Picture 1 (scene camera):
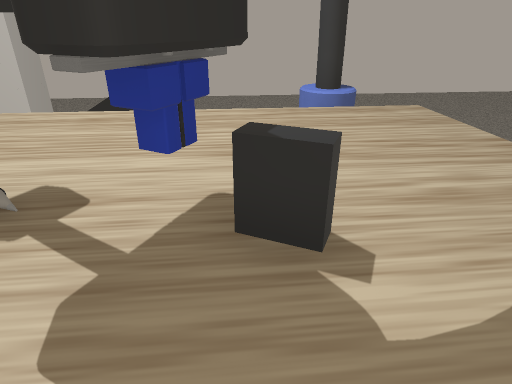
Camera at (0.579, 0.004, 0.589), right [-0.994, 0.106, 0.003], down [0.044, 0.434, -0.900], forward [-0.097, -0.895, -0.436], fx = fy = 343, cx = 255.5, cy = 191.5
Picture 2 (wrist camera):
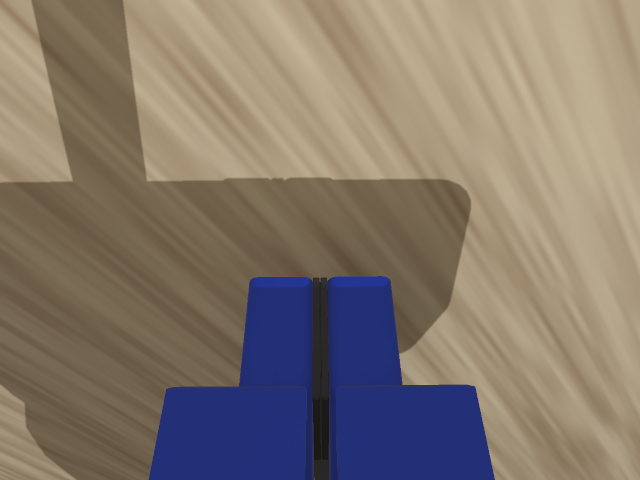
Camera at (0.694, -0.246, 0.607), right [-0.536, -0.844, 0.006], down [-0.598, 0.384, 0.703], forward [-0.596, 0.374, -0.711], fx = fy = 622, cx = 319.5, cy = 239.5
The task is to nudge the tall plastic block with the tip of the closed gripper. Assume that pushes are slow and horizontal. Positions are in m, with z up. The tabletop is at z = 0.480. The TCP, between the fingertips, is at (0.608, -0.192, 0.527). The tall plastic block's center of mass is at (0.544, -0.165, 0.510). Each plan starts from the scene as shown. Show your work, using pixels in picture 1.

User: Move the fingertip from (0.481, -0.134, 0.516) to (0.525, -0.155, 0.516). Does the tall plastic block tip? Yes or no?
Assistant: Center of mass: (284, 185)
Path: (427, 195) to (325, 180)
The push is 0.036 m up, and the edge of the base is 0.026 m past the center of mass.
Tipping takes table friction over about 0.7, and most tables have less.
Answer: No

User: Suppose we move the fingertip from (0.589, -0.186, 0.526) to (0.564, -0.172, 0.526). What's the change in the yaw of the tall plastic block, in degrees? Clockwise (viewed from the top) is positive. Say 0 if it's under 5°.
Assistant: Center of mass: (284, 185)
Path: (202, 147) to (248, 154)
Looking along the push, its line passes 0.003 m right of the center of mass.
That leaves almost no lever to turn it.
Answer: 0

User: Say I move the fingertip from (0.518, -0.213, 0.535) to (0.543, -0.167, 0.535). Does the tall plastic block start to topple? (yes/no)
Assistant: Center of mass: (284, 185)
Path: (312, 118) to (288, 140)
The push is 0.055 m up, and the edge of the base is 0.011 m past the center of mass.
Tipping takes table friction over about 0.2, and most tables have more.
Answer: yes
